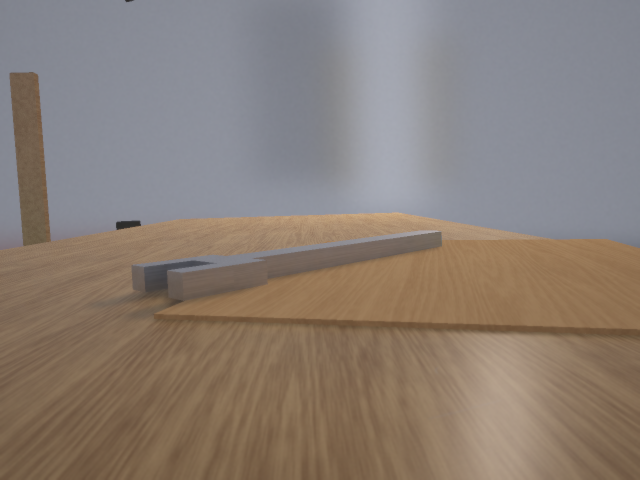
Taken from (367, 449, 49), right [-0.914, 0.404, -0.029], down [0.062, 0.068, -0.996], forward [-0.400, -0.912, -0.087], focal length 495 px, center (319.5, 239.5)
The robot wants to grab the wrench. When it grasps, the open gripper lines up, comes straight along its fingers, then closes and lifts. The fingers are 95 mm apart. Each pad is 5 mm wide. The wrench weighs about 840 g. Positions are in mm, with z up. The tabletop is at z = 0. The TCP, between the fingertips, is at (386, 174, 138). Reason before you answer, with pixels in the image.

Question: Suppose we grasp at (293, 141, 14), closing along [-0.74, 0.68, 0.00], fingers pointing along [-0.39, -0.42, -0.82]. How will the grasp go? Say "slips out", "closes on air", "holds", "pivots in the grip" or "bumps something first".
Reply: Open fingertips: (168, 254) and (302, 255)
Their height above the table: 14 mm
Way in: clear.
The fingers overlap it by 2 mm from their tips.
They meet a corner or a slope.
That's too steep for friction to hold.
Answer: slips out
